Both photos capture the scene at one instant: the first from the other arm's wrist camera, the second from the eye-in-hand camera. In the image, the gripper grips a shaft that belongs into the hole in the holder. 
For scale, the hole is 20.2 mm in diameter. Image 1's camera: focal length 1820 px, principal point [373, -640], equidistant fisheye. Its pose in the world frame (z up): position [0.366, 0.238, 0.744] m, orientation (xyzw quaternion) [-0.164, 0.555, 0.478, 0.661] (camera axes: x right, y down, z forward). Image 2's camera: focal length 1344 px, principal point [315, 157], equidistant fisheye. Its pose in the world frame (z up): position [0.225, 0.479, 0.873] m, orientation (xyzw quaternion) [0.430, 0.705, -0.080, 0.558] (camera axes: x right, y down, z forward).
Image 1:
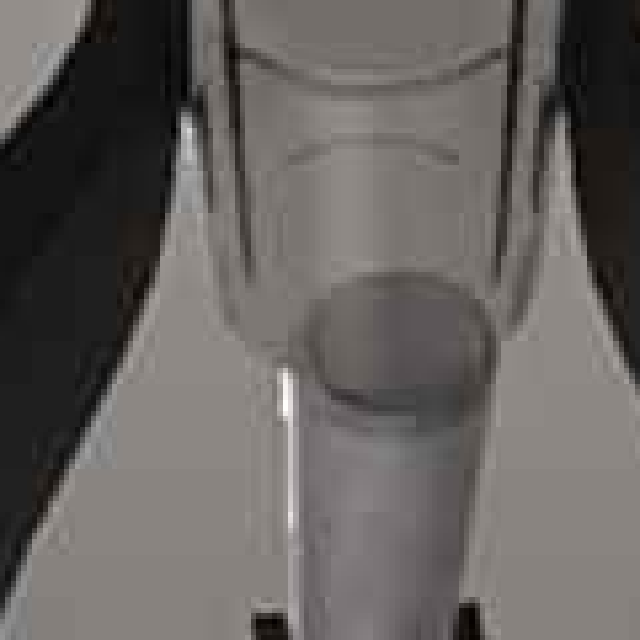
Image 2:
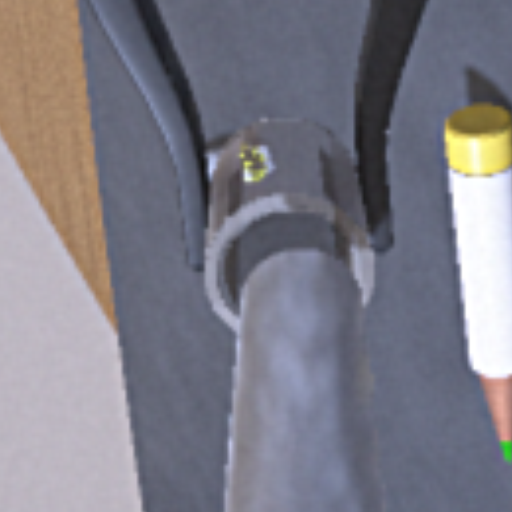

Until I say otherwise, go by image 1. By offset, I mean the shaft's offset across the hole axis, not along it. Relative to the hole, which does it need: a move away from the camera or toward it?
away
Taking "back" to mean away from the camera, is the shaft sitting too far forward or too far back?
too far forward
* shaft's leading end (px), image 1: [392, 341]
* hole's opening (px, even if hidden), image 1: [373, 249]
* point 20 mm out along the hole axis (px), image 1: [373, 373]
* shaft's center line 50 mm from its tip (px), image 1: [376, 574]
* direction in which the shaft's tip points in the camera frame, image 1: [0.03, -0.88, -0.48]
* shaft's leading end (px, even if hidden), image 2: [301, 300]
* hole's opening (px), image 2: [289, 273]
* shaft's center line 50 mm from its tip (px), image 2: [304, 497]
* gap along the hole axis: 12.4 mm
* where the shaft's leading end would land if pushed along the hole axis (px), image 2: [299, 265]
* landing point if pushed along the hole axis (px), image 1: [393, 262]
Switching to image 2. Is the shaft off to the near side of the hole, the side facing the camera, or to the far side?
near
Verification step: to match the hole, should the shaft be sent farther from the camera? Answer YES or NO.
YES
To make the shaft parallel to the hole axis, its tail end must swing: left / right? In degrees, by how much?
right, 1°
